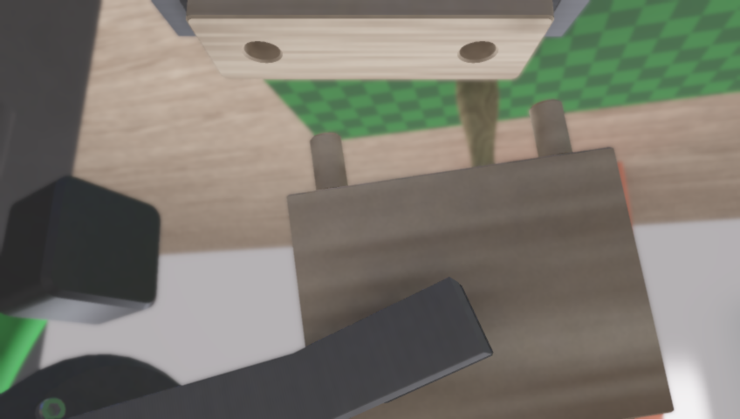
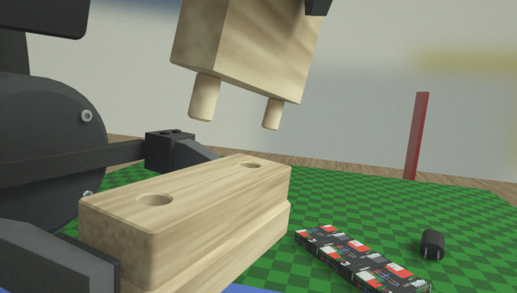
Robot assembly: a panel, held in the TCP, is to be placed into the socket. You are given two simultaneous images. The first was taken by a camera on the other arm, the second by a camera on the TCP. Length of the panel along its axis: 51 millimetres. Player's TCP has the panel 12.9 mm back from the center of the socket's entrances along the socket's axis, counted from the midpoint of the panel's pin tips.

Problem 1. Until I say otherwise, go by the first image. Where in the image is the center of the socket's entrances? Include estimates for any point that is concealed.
(369, 52)
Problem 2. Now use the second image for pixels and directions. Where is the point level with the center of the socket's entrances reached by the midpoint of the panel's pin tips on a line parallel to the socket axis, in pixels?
(236, 169)
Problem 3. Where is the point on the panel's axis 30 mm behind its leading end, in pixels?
(268, 16)
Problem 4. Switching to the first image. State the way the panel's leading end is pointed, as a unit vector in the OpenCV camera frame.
[-0.15, -0.98, 0.14]
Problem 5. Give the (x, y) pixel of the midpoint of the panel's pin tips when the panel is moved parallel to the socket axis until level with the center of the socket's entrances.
(432, 53)
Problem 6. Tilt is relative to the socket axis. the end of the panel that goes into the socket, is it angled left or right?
left
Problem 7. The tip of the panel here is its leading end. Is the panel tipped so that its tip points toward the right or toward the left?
Its tip points toward the left.
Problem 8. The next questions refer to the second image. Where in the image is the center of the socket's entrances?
(211, 178)
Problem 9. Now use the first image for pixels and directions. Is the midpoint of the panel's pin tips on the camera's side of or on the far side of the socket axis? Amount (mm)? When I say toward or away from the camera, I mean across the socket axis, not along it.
far side, 1 mm
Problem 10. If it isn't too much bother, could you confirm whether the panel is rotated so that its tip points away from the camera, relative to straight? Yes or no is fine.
No
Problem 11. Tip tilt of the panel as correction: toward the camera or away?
As correction, the tip should be tilted 4.7° away from the camera.
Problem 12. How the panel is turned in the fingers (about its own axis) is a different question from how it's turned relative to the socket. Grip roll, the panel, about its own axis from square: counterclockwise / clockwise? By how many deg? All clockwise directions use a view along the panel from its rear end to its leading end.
clockwise, 24.8 deg
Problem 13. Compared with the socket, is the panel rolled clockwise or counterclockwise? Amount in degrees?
counterclockwise, 1.0 deg
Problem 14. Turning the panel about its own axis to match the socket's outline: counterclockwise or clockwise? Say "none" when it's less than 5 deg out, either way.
none
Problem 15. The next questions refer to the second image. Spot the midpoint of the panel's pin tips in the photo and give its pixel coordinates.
(240, 125)
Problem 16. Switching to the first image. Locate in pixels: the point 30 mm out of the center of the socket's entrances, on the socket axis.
(369, 215)
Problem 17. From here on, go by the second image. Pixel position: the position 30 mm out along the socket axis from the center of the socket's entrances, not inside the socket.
(222, 57)
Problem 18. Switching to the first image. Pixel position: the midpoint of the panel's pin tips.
(434, 120)
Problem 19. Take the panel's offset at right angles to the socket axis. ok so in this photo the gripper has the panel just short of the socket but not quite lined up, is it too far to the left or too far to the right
too far to the right
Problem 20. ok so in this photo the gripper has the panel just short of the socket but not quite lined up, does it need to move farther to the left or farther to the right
farther to the left
